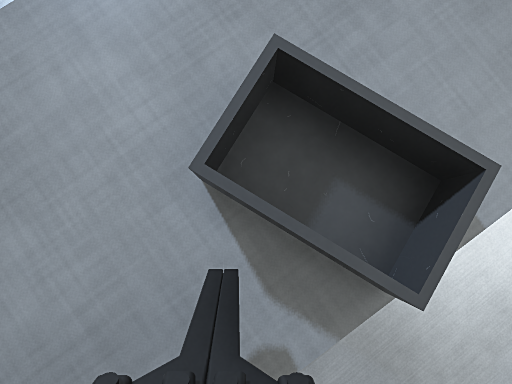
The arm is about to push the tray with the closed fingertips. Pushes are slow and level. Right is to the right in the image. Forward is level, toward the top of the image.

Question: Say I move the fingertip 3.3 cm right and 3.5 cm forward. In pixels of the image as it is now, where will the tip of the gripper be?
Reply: (310, 196)

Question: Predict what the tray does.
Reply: It slides along with almost no turn.
